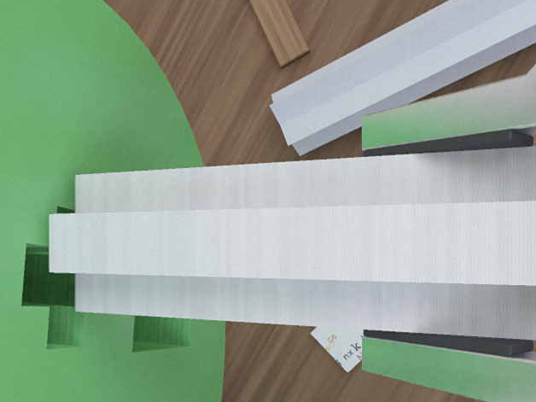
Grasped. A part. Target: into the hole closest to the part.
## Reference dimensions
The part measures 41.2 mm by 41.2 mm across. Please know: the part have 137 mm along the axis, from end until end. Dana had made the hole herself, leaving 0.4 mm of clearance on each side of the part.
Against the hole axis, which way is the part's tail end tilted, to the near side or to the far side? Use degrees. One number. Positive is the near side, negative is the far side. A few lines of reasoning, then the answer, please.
Tip at (88, 243)
50 mm back along its center line: (236, 243)
If it were straight, that would be at (237, 245)
The difference has a component of 0.7 px to the near side
At about 1.3 px/mm, that's 0.7 / 1.3 = 0.5 mm
Its tail end leans asin(0.5 / 50) = 1° that way, so its tip points to the far side
Final answer: 1

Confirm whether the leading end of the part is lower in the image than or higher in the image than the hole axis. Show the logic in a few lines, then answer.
Tip at (88, 243), hole at (69, 278)
Gap along the axis ≈ 1.5 mm
Pushed straight in, it lands at (84, 243)
Its miss has a component of 35.8 px toward the top of the picture
Scale that way ≈ 3.22 px/mm
Offset = 35.8 / 3.22 = 11.1 mm
Final answer: higher

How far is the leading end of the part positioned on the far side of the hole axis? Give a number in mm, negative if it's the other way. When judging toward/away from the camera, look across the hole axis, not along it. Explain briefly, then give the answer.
Tip at (88, 243), hole at (69, 278)
Gap along the axis ≈ 1.5 mm
Pushed straight in, it lands at (84, 243)
Its miss has a component of 13.5 px to the far side
Scale that way ≈ 1.91 px/mm
Offset = 13.5 / 1.91 = 7.1 mm
Final answer: 7.1

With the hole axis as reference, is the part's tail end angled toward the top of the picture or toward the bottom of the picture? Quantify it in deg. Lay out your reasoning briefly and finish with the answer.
Tip at (88, 243)
50 mm back along its center line: (236, 243)
If it were straight, that would be at (237, 245)
The difference has a component of 1.8 px toward the top of the picture
At about 3.59 px/mm, that's 1.8 / 3.59 = 0.5 mm
Its tail end leans asin(0.5 / 50) = 1° that way, so its tip points toward the bottom of the picture
Final answer: 1 deg up

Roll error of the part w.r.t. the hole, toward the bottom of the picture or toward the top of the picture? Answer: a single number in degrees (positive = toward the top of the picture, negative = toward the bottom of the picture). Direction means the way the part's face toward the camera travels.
-6

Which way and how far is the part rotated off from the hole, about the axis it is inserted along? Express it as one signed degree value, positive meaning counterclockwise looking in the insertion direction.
+6°
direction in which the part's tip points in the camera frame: [-0.89, 0.00, 0.46]
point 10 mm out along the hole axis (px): (97, 279)
